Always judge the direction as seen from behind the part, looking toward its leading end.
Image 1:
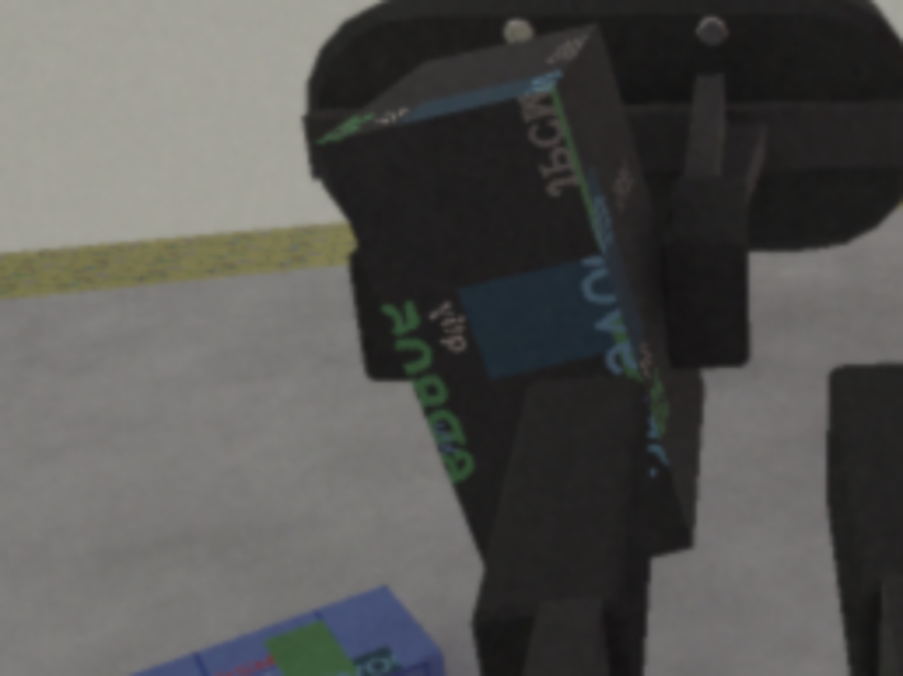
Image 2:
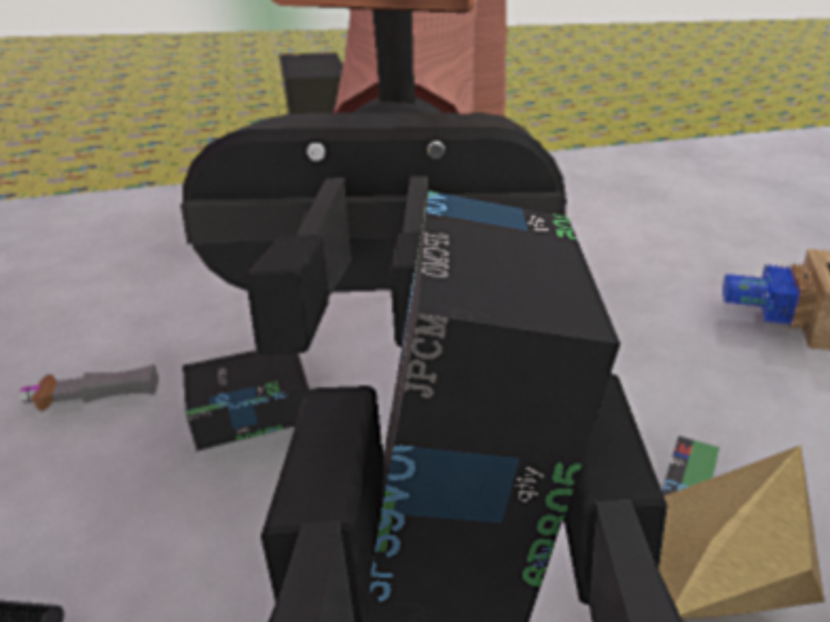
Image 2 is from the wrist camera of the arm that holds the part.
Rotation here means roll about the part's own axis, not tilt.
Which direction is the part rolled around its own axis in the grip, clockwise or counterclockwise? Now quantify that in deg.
clockwise, 12 degrees
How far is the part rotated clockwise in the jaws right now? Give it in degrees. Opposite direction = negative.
12
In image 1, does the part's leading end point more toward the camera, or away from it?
toward
